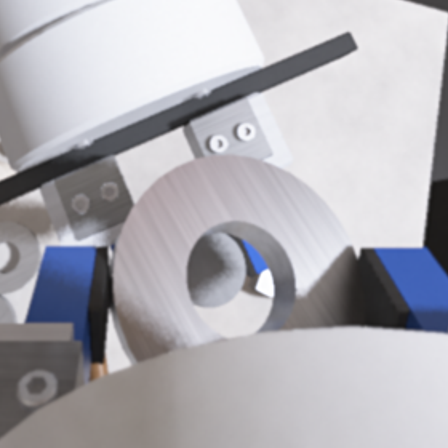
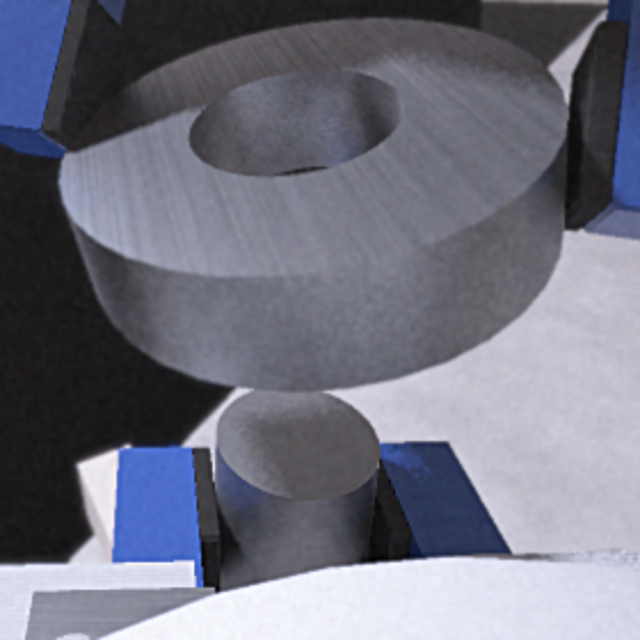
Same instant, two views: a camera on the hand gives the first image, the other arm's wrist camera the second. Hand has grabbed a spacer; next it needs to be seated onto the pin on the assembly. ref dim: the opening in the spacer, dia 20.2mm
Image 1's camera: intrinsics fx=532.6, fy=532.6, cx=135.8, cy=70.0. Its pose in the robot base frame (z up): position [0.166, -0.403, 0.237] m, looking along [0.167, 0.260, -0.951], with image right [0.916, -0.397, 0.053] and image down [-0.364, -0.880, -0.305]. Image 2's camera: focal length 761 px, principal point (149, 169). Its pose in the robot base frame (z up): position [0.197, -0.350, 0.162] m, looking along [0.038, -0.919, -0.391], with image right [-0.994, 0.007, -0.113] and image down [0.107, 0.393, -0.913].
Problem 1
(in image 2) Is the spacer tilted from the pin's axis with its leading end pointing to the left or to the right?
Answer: right
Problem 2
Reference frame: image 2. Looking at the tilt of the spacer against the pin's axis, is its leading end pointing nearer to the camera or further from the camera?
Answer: further
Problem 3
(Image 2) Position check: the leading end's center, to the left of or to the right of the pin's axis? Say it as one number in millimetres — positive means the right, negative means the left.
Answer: -0.1
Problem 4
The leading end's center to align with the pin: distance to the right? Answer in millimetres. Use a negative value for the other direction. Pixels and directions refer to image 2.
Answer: 0.1
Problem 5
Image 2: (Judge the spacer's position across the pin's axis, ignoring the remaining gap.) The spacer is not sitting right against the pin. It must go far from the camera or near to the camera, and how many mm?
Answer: Near to the camera, by 0.7 mm.
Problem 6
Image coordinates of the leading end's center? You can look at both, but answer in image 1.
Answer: (223, 285)
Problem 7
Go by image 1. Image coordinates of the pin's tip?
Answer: (207, 267)
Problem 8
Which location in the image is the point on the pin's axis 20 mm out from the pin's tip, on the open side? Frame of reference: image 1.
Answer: (217, 277)
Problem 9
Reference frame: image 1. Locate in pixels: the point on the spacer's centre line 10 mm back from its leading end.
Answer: (238, 279)
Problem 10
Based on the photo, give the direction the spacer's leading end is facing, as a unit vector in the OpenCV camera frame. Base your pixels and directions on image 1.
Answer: [-0.12, 0.46, 0.88]
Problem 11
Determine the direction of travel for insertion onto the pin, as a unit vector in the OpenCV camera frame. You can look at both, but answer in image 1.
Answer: [0.03, 0.26, 0.97]
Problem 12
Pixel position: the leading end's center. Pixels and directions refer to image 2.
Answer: (309, 220)
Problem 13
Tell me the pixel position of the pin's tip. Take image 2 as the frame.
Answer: (296, 437)
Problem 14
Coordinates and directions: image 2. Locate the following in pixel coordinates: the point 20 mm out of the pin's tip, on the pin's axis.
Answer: (306, 287)
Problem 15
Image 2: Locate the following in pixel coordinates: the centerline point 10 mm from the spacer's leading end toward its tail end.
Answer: (295, 136)
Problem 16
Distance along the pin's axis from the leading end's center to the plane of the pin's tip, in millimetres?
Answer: 27.7 mm
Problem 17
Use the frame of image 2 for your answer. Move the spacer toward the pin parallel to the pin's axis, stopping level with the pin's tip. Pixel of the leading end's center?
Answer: (295, 432)
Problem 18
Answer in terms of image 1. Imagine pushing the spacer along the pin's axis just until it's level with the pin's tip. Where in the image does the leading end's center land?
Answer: (208, 270)
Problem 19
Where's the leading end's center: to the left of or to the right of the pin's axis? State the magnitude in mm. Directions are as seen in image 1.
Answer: right, 0.2 mm
